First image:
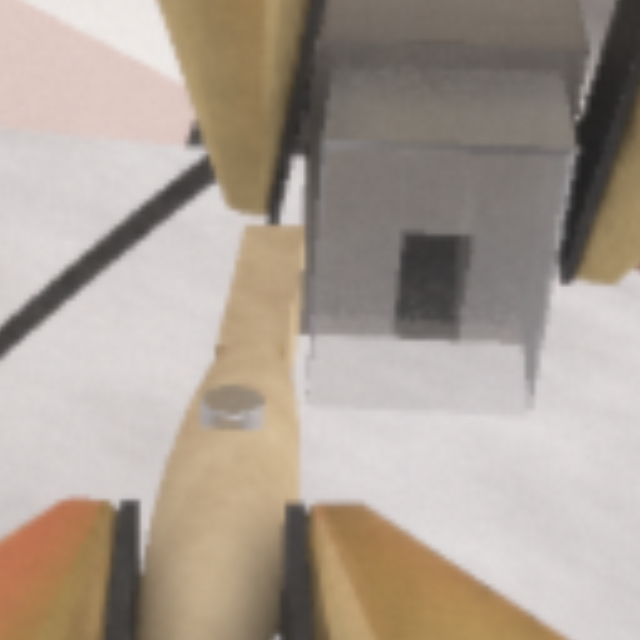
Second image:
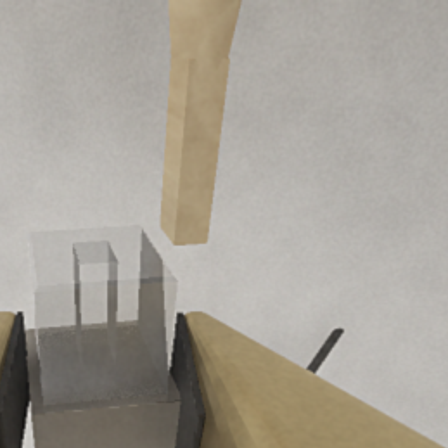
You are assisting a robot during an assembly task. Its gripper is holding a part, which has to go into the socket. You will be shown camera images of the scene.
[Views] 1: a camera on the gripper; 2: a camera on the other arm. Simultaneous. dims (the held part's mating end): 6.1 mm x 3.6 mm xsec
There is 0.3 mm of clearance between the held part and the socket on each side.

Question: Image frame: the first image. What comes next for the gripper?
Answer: Move the part 0.95 cm to the right and 0.11 cm away from the viewer. Then guide it straight in.
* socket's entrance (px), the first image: x=431, y=288
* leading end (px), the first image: x=273, y=273
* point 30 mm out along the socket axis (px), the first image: x=430, y=559
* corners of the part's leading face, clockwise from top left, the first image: x=245, y=221, x=306, y=224, x=300, y=323, x=242, y=320
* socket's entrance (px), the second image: x=94, y=251
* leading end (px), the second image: x=182, y=235
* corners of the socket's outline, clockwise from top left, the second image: x=72, y=242, x=107, y=240, x=118, y=261, x=79, y=264
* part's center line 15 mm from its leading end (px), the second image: x=197, y=71
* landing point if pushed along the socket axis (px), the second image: x=181, y=249
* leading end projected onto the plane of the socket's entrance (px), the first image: x=275, y=263
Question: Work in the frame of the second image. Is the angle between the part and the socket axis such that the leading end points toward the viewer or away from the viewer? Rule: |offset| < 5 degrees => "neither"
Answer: neither
